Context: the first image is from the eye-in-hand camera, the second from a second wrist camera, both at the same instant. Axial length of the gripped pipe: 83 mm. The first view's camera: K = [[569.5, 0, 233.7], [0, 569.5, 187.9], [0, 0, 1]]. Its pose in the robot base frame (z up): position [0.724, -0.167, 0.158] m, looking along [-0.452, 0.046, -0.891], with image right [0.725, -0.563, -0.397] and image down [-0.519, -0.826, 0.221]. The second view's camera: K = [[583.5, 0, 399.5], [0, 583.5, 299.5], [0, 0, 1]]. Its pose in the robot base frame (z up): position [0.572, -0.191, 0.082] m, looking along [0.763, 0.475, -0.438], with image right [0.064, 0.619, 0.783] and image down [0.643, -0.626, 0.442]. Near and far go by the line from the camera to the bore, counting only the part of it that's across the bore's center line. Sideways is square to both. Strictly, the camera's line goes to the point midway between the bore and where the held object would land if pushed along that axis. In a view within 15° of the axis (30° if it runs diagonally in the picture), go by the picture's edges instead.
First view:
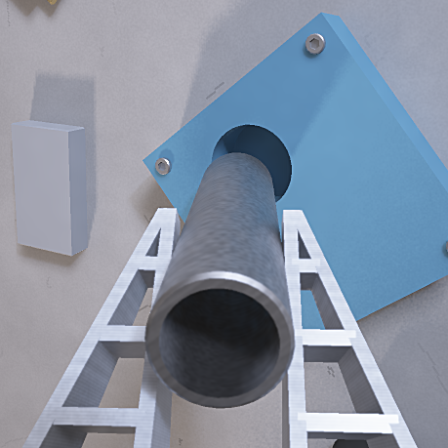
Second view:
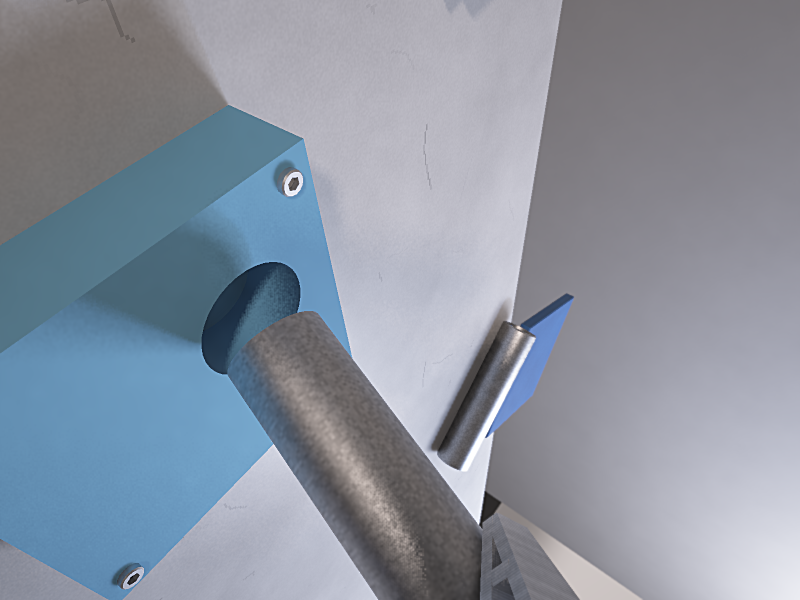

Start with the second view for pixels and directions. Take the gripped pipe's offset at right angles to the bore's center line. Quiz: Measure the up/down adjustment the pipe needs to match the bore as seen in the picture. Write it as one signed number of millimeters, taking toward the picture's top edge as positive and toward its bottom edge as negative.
+2 mm
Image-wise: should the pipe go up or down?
Up
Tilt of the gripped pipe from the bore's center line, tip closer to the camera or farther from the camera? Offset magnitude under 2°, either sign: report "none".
closer
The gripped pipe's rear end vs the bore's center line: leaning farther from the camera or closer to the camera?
farther
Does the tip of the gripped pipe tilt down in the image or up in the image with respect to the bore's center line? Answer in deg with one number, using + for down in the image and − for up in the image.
-18
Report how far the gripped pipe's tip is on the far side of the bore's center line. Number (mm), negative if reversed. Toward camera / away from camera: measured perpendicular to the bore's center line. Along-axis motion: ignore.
-3
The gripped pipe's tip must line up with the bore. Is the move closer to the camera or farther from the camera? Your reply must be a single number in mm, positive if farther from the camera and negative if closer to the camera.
+3
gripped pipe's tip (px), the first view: (237,188)
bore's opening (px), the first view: (250,167)
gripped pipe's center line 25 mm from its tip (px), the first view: (234,214)
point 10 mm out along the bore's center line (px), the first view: (236,174)
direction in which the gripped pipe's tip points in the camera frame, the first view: [0.03, -0.24, 0.97]
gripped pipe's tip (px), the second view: (275,346)
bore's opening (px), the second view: (254,319)
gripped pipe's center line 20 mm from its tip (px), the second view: (339,436)
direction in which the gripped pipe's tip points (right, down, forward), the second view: [-0.61, -0.74, 0.29]
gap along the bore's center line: 10 mm
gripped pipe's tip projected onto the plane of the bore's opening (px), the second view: (240,321)
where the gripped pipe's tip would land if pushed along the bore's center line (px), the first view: (250,180)
